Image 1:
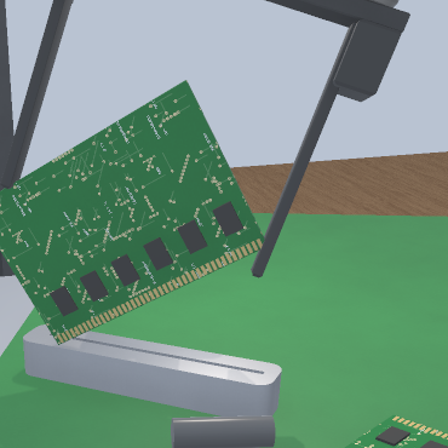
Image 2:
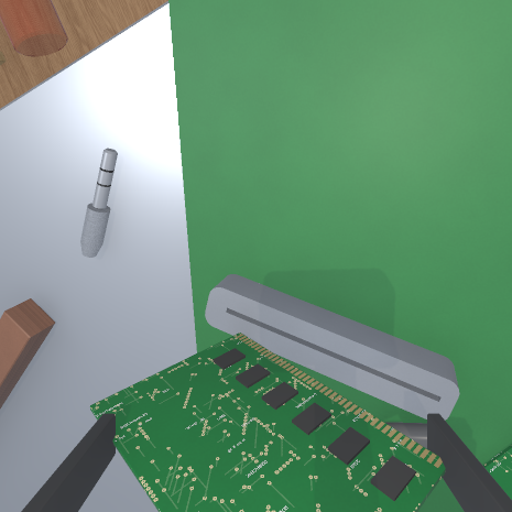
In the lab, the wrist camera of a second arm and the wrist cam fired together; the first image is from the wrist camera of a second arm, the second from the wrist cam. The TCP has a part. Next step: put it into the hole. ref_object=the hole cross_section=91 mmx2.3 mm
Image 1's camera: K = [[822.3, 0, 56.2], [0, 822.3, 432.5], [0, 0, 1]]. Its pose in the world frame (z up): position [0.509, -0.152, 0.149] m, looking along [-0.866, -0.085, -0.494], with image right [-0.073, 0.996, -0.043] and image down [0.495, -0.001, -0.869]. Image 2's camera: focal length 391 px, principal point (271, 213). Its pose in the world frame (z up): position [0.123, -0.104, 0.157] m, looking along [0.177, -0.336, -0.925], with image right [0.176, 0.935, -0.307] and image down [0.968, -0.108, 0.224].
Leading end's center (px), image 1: (156, 298)
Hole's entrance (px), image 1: (150, 352)
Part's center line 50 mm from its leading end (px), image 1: (91, 181)
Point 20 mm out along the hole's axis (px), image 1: (151, 304)
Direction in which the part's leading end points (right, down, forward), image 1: [0.51, 0.79, 0.33]
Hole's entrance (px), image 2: (326, 351)
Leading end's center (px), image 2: (320, 384)
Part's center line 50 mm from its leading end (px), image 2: (200, 471)
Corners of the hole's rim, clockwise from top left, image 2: (230, 309), (437, 395), (434, 400), (229, 313)
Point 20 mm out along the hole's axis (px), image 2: (316, 382)
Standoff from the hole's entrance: 22.0 mm
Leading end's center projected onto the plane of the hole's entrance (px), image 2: (331, 349)
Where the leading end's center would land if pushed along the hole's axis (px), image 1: (155, 351)
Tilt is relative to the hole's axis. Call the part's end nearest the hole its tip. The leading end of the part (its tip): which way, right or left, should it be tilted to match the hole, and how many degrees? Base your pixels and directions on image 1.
Left, 29°
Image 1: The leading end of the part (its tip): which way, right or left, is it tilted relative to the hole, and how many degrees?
Right, 29°
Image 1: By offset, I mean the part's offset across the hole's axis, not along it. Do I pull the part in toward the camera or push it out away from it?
Pull it in toward the camera, 1.0 mm.
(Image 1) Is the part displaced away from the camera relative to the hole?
Yes
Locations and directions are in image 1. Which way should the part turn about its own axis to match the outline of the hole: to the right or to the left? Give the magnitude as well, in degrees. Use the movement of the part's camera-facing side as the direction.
Left, 15°
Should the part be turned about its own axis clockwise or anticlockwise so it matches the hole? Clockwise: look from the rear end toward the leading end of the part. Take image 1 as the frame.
Clockwise
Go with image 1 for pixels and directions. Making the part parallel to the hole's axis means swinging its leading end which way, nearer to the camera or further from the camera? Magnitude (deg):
Further, 3°
